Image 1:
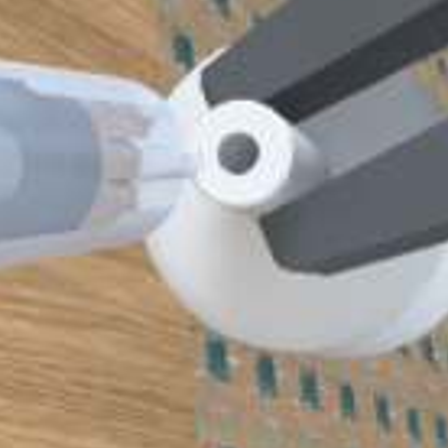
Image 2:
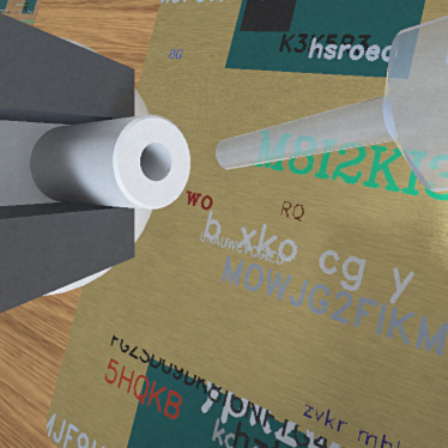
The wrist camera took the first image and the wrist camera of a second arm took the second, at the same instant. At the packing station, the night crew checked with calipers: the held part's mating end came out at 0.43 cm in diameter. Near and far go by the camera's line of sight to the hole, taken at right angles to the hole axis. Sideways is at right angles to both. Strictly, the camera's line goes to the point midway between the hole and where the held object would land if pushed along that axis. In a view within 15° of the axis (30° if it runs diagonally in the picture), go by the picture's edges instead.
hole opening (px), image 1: (238, 153)
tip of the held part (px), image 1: (188, 160)
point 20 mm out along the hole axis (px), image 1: (183, 120)
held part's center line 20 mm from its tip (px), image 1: (122, 161)
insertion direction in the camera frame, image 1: [0.31, 0.15, 0.94]
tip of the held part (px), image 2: (225, 154)
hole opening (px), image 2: (156, 161)
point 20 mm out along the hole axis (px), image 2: (280, 158)
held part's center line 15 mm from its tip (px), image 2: (336, 129)
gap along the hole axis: 9 mm
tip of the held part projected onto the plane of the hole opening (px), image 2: (178, 156)
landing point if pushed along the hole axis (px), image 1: (211, 173)
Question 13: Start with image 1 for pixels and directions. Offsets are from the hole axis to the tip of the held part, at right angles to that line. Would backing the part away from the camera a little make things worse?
Yes
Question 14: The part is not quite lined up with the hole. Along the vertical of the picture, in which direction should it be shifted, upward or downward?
Upward
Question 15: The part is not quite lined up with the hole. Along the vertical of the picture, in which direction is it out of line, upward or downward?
Downward
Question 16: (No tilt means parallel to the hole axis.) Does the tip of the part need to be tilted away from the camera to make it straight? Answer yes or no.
no
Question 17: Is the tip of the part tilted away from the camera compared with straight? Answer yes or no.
yes
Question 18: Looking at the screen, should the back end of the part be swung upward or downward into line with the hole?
upward
